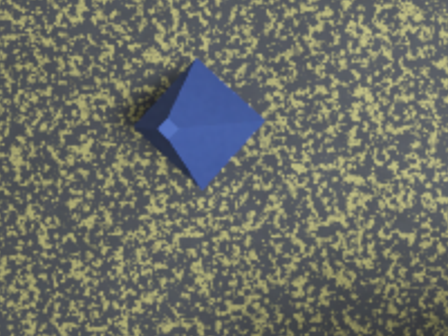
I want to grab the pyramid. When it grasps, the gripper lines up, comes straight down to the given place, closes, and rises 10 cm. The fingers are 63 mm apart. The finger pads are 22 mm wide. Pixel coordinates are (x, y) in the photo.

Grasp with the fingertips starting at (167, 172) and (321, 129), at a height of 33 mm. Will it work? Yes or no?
No
